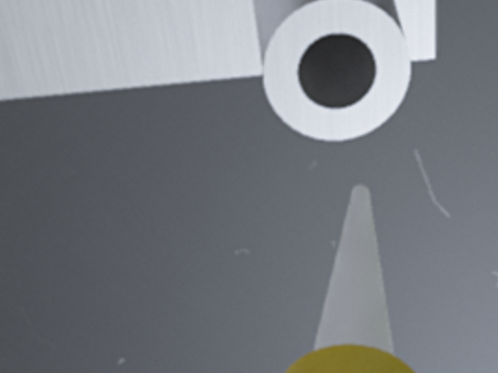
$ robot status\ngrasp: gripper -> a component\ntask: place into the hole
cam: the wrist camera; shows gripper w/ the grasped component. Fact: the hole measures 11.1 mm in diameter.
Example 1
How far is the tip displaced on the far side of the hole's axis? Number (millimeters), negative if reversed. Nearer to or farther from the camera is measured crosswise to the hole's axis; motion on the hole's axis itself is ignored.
1.1

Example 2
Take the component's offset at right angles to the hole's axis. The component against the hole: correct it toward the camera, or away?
toward the camera
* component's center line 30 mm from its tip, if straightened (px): (392, 349)
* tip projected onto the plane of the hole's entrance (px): (337, 79)
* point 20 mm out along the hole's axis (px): (354, 155)
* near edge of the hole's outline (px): (329, 33)
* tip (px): (360, 192)
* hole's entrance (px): (337, 71)

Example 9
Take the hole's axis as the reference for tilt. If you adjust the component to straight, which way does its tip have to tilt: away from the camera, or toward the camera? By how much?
Toward the camera, 2 degrees

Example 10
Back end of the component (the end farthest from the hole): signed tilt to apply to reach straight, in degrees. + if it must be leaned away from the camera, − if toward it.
2°
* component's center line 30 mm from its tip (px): (353, 349)
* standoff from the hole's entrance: 26.3 mm

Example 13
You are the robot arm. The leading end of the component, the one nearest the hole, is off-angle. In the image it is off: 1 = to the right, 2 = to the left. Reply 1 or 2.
1
